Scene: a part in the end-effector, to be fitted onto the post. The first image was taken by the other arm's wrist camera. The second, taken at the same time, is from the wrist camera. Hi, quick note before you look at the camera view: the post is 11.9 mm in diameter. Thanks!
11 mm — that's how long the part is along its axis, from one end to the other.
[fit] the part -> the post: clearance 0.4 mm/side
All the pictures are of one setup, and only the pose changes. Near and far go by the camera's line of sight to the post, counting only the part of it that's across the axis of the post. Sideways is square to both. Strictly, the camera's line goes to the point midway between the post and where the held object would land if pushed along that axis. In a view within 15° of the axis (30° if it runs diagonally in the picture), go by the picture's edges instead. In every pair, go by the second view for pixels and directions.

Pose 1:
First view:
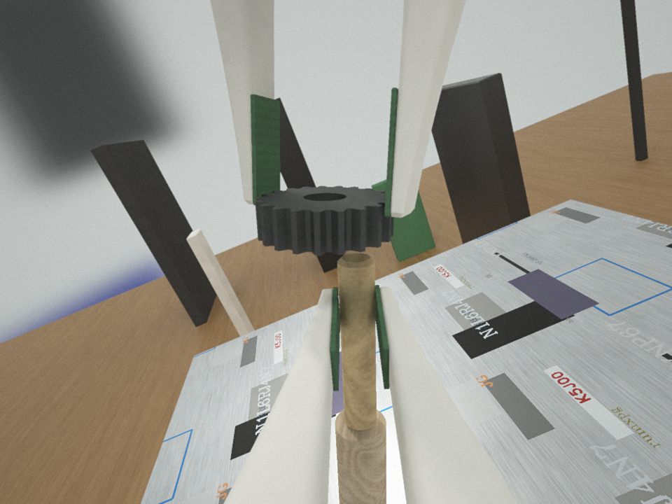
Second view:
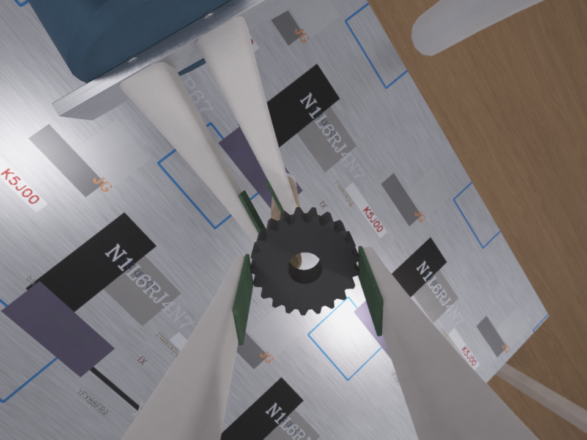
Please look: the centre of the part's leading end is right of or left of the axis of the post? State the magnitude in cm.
0.68 cm right
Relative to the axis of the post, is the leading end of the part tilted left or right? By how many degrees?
2 degrees right
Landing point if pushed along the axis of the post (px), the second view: (302, 246)

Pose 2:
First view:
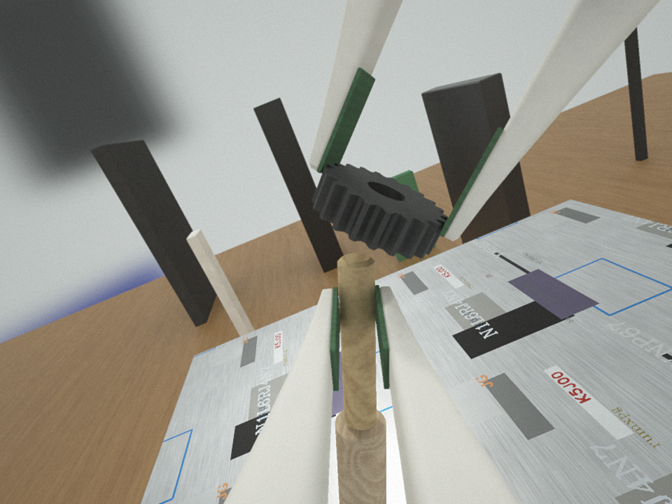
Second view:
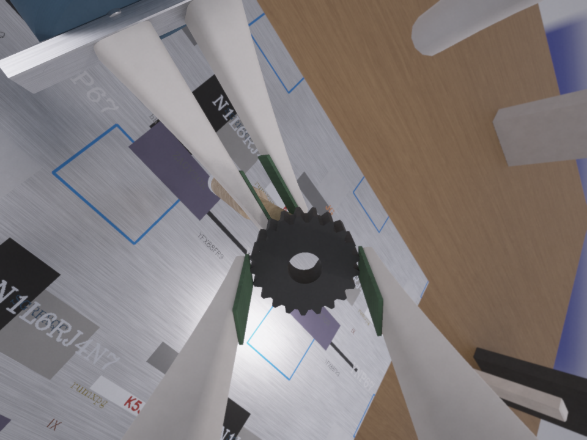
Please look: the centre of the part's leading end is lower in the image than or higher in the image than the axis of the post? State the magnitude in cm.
0.61 cm lower
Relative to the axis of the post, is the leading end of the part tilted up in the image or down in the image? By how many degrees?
18 degrees up
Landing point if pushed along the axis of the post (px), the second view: (293, 247)

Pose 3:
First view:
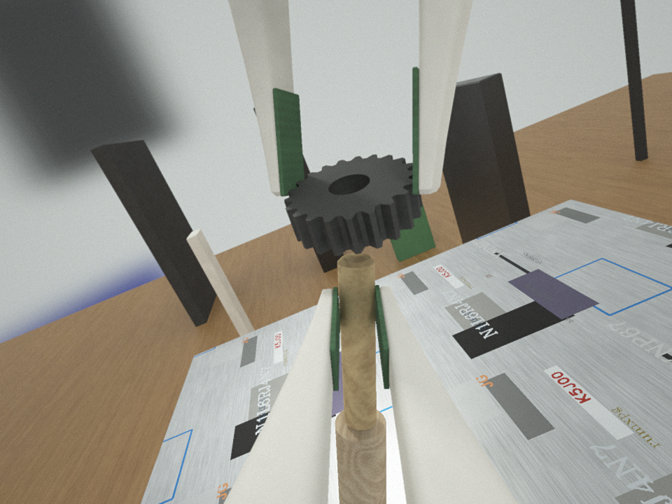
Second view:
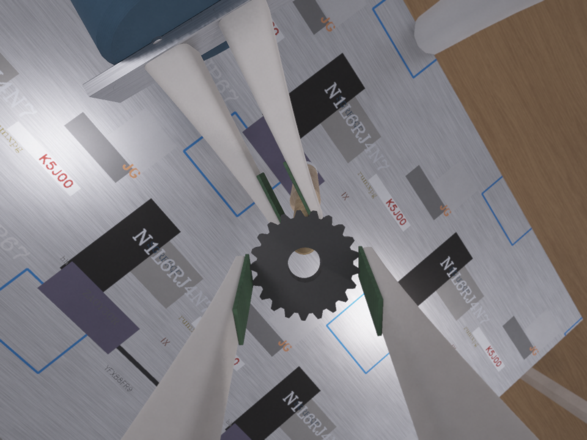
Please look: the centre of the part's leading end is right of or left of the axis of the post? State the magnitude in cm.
0.03 cm right
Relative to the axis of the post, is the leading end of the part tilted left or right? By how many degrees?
2 degrees left
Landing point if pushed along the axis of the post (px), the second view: (304, 248)

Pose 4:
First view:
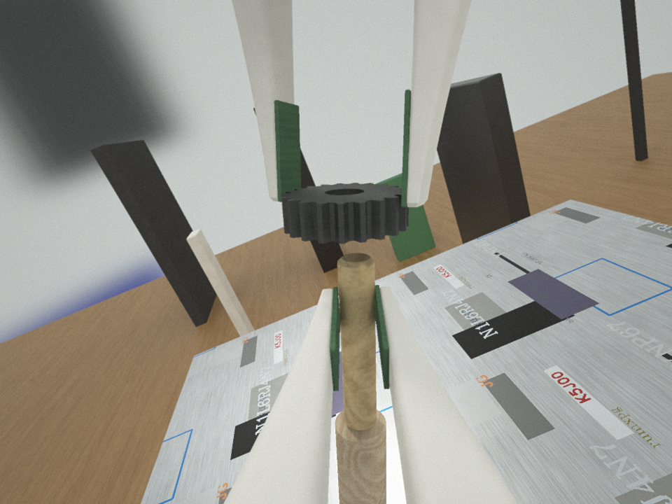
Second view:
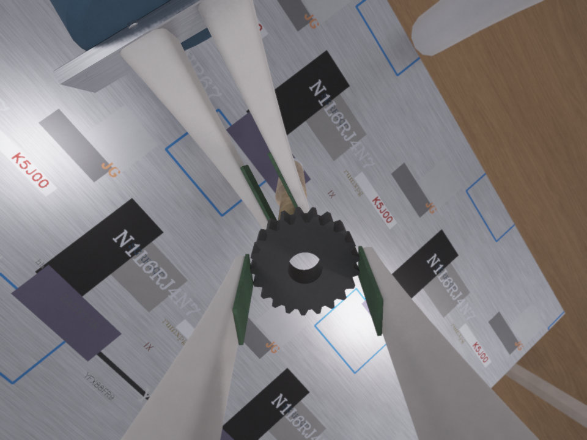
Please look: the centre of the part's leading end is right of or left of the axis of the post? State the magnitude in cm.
0.54 cm right
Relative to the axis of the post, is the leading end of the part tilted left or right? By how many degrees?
0 degrees
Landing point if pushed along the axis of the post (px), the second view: (303, 246)

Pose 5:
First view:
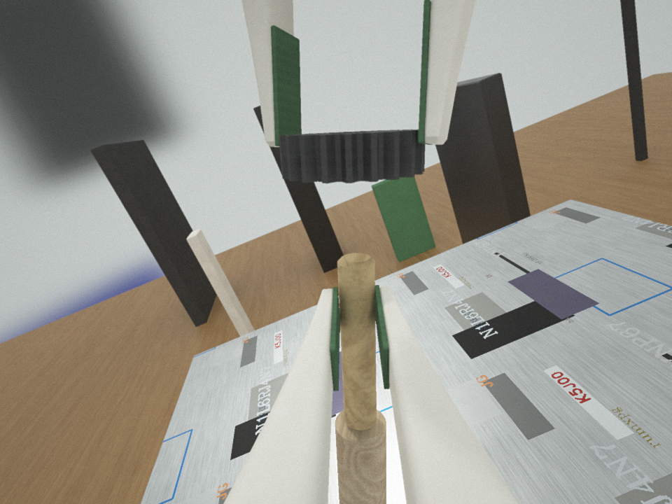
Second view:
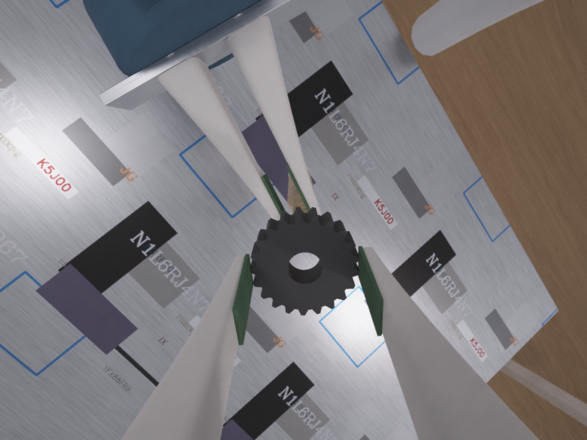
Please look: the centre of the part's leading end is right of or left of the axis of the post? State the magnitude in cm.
0.12 cm left
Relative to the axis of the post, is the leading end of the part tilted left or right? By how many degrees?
0 degrees
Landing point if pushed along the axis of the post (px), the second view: (302, 230)
